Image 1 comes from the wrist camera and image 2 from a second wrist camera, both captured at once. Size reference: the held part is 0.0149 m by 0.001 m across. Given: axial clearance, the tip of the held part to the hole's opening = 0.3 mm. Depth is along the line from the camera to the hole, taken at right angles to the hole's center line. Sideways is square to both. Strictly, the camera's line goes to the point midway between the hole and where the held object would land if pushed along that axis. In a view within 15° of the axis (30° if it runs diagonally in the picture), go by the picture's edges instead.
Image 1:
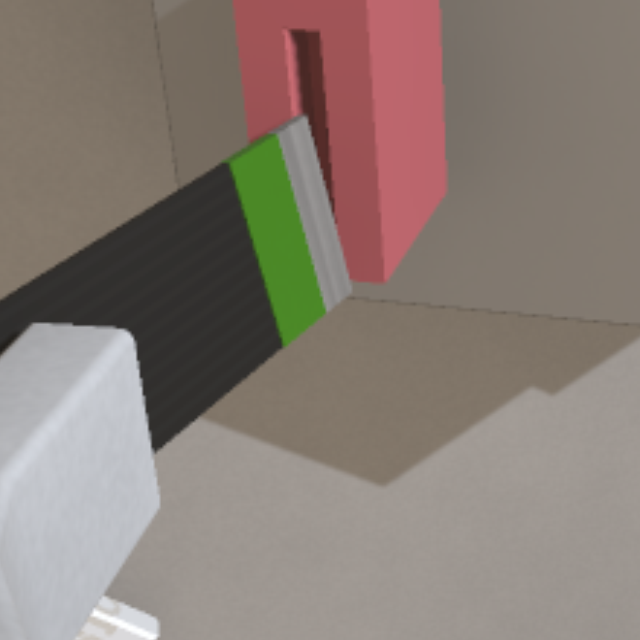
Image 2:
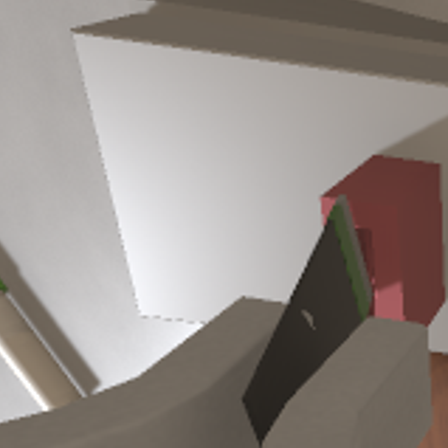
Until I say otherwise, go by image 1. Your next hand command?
Swing the held part's rear end 14 degrees right, pivoting on its tip. Roll it 10 degrees clockwise, as seen from its rear end. Shift the held part 0.5 mm left and 5.6 mm up in the image. Then guide it straight in.
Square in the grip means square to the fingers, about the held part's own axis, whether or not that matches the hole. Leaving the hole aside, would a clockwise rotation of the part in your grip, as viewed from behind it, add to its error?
No
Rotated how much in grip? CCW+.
+11°
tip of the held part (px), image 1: [325, 206]
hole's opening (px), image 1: [311, 136]
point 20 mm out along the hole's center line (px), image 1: [211, 240]
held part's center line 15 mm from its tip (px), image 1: [212, 287]
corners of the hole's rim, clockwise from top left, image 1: [288, 32], [316, 34], [333, 234], [306, 231]
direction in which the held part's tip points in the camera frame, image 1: [0.35, -0.51, 0.78]
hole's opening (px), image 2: [365, 282]
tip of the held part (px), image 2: [356, 246]
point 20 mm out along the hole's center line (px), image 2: [305, 349]
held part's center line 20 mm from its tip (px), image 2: [334, 306]
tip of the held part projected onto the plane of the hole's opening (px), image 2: [356, 245]
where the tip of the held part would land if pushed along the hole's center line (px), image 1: [326, 204]
